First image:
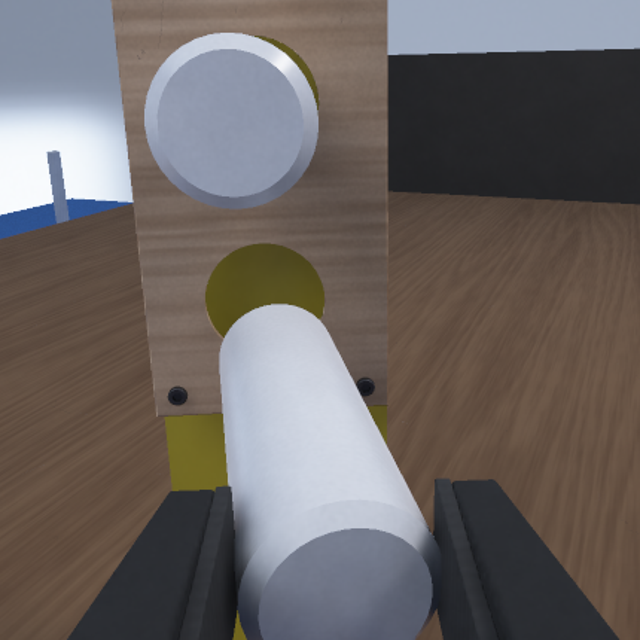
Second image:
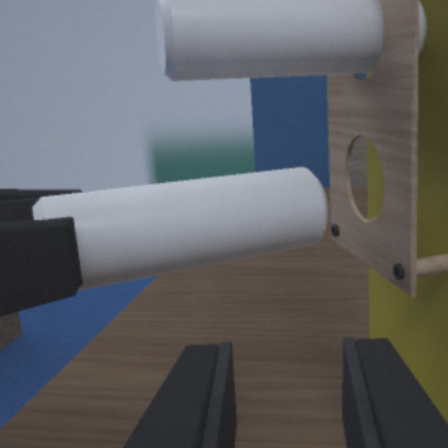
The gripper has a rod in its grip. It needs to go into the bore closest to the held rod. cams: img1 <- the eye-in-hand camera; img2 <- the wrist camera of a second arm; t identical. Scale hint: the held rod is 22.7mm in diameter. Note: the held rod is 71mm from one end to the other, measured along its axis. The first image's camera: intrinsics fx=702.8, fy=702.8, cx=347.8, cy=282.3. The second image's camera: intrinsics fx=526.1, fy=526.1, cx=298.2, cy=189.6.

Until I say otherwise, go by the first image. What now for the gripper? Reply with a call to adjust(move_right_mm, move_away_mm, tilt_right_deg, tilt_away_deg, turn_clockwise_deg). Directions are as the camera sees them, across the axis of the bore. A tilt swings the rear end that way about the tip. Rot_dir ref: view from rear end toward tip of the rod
adjust(-3.3, -5.1, -7, 2, 0)
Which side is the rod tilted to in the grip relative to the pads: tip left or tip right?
Left
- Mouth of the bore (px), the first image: [265, 301]
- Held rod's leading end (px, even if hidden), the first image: [276, 354]
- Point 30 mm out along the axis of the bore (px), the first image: [258, 353]
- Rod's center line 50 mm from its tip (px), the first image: [315, 493]
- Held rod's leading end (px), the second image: [311, 205]
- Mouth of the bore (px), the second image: [363, 179]
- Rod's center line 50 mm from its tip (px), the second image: [134, 232]
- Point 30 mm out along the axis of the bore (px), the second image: [267, 190]
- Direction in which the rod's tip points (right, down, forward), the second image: [0.89, -0.12, 0.44]
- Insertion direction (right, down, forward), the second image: [0.94, -0.11, 0.32]
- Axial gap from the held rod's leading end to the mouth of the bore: 17.8 mm
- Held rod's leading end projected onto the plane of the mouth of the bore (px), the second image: [367, 198]
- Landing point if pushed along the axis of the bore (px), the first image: [278, 324]
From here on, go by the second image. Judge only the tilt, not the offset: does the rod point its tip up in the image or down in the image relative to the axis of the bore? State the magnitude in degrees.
Up, 1 degree
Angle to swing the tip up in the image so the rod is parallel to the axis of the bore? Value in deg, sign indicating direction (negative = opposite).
-1
